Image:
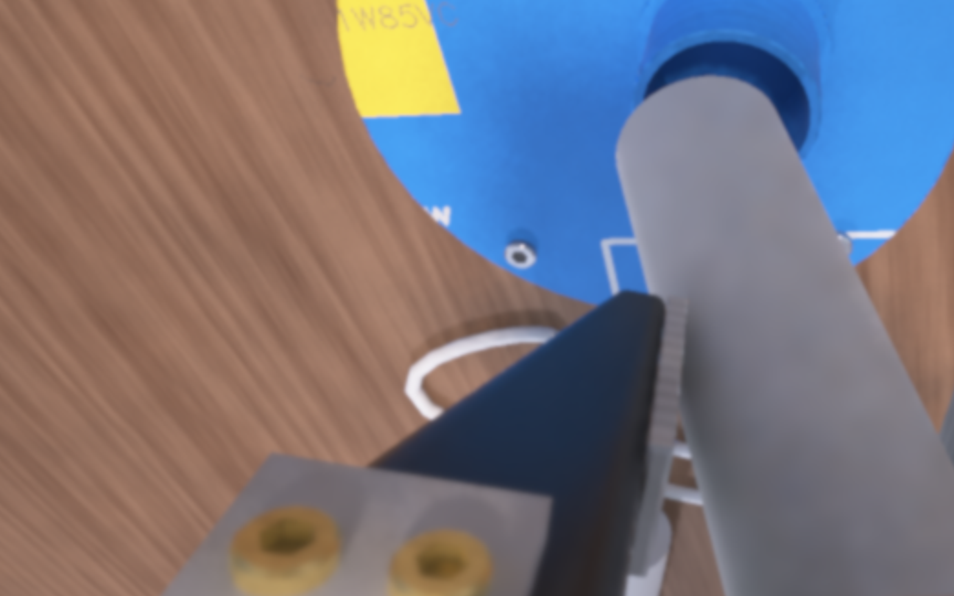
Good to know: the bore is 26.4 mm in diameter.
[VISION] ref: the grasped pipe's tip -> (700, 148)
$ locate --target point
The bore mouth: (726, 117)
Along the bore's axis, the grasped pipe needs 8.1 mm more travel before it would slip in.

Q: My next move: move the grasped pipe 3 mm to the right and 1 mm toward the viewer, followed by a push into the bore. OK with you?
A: Not yet. Tilt the grasped pipe's tail end 18 degrees to the left, pivoting on its leading end. Then make that move, and guide it straight in.
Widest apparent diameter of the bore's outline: 169 px
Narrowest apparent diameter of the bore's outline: 143 px
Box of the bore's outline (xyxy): [642, 41, 810, 184]
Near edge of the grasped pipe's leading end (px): (709, 76)
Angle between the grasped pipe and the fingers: 25 degrees
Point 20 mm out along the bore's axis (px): (717, 194)
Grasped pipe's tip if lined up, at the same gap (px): (722, 146)
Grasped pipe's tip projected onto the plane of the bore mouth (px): (704, 119)
